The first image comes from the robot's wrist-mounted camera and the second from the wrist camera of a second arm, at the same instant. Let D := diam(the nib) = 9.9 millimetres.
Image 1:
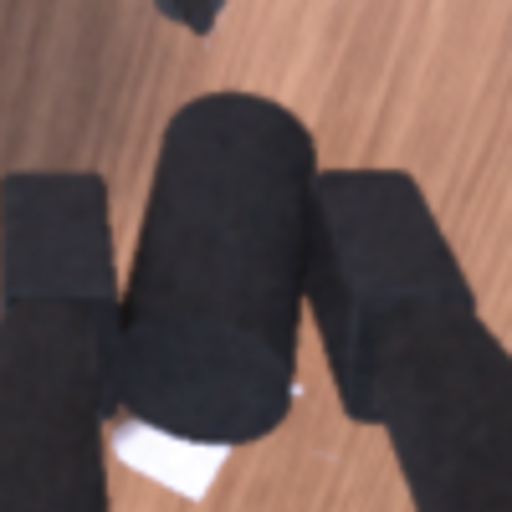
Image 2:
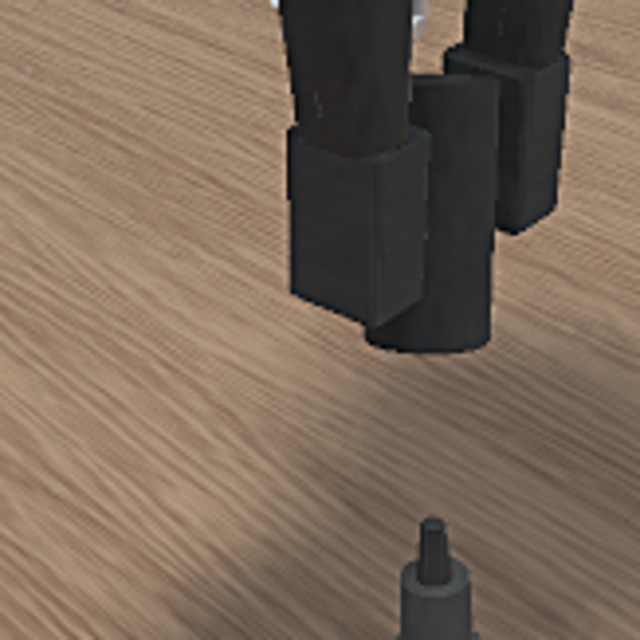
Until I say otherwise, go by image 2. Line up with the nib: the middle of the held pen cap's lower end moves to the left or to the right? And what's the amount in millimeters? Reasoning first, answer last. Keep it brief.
Leading end at [427, 340], nib at [432, 523]
Gap along the axis ≈ 26.0 mm
Pushed straight on, it lands at [433, 522]
Its miss has a component of 0.4 px to the right
Scale that way ≈ 8.04 px/mm
Offset = 0.4 / 8.04 = 0.0 mm
Final answer: 0.0 mm

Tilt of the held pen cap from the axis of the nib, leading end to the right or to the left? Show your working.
Leading end at [427, 340]
20 mm back along its center line: [431, 163]
If it were straight, that would be at [421, 177]
The difference has a component of 10.4 px to the right
At about 9.18 px/mm, that's 10.4 / 9.18 = 1.1 mm
Its back end leans asin(1.1 / 20) = 3° that way, so its leading end points to the left
Final answer: left

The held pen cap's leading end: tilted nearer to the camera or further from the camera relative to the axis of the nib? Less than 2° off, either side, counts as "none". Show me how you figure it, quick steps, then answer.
If it were straight, the held pen cap would be seen about 60° from end-on
It's seen about 77° from end-on
Its back end leans 77 - 60 = 17° further from the camera, so its leading end points nearer to the camera
Final answer: nearer
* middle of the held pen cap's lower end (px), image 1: [238, 151]
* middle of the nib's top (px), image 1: [201, 23]
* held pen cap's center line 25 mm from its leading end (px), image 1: [205, 344]
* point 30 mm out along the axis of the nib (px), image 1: [247, 174]
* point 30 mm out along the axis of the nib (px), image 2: [425, 310]
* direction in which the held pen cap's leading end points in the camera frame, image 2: [-0.01, 0.94, 0.34]
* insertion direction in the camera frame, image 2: [0.06, 0.80, 0.59]
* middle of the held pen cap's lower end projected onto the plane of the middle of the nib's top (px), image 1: [200, 24]
